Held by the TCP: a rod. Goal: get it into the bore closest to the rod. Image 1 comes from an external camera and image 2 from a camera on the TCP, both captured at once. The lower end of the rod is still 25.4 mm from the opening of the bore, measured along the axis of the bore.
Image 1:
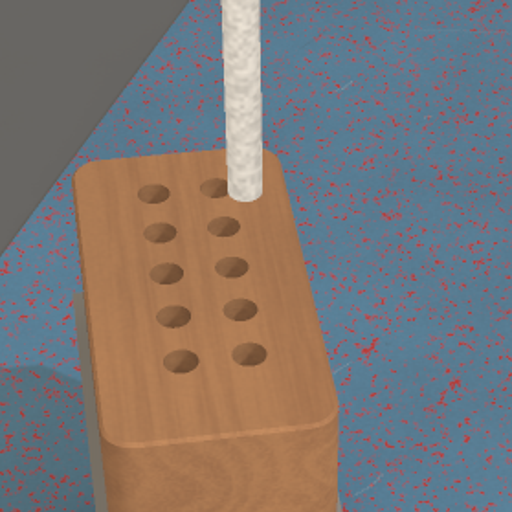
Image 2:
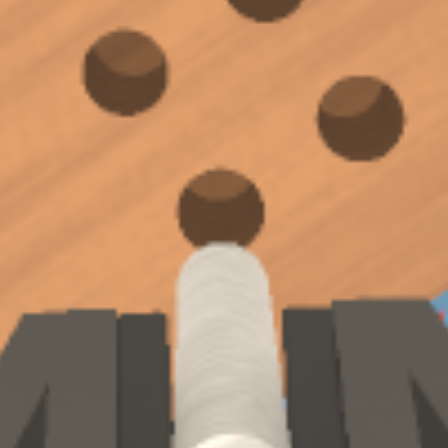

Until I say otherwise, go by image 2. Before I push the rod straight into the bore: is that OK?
Yes. It's lined up and straight, so slide it straight in.

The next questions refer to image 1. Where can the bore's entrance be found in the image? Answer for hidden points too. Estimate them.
(249, 354)

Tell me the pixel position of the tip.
(245, 192)

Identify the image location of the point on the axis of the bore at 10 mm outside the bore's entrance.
(247, 293)

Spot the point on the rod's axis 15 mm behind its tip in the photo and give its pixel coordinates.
(242, 82)

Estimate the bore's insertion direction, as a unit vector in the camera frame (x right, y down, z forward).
[-0.01, 0.71, 0.70]

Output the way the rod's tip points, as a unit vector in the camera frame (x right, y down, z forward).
[-0.01, 0.71, 0.71]

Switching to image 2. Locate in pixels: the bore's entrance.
(220, 212)

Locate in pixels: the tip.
(222, 287)

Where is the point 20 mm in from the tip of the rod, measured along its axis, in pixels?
(227, 363)

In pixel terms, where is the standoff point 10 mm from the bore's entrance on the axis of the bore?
(222, 238)

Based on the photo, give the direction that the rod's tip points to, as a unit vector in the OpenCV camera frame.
[0.10, 0.00, 1.00]

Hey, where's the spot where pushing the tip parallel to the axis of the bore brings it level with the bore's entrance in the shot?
(218, 214)

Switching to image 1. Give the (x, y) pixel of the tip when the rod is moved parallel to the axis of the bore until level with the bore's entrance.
(249, 355)
